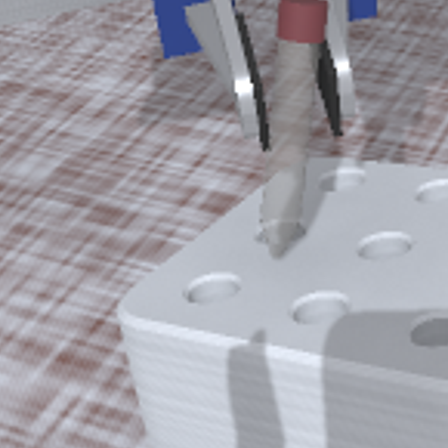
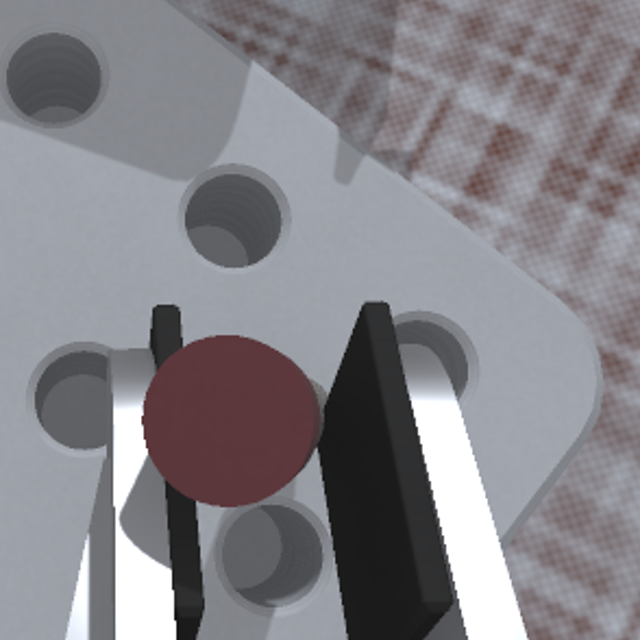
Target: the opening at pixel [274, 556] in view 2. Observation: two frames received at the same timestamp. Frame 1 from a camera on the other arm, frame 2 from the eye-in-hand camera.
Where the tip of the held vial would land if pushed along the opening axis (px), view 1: [277, 263]
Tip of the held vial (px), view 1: [276, 256]

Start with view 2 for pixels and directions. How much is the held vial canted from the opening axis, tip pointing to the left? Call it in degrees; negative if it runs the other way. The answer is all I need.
-15.9

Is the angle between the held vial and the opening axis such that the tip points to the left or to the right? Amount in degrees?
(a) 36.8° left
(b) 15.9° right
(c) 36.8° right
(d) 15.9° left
b
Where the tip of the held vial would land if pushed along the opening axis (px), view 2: [294, 415]
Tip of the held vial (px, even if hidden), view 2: [297, 414]
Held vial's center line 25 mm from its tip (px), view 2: [274, 416]
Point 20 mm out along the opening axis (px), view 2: [317, 569]

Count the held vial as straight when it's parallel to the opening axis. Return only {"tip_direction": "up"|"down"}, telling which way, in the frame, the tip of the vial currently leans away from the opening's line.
{"tip_direction": "up"}

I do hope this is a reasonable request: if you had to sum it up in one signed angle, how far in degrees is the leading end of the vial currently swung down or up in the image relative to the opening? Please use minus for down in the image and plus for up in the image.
+4.5°
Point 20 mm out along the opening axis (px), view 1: [265, 145]
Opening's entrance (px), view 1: [281, 230]

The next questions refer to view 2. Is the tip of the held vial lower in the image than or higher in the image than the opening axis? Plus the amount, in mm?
14.6 mm higher
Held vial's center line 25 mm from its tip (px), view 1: [289, 139]

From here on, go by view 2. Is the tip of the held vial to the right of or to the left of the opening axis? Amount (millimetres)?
2.5 mm right

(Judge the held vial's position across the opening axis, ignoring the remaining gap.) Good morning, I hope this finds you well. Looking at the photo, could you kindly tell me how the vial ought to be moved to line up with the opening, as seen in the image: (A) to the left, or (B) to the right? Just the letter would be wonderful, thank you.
A
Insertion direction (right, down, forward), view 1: [0.19, 0.89, 0.41]
